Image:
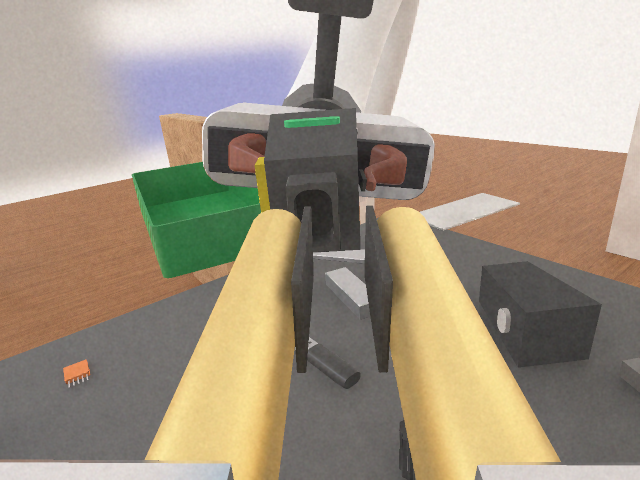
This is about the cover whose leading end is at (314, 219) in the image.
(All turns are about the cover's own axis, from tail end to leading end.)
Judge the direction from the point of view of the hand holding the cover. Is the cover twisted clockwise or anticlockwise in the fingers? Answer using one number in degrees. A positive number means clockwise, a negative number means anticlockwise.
9
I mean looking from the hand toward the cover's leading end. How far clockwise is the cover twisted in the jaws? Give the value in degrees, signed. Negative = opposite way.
9
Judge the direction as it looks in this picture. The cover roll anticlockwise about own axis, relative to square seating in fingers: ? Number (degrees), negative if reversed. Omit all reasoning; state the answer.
9
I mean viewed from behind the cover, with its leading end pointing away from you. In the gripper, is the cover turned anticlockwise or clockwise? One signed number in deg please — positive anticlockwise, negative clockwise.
-9
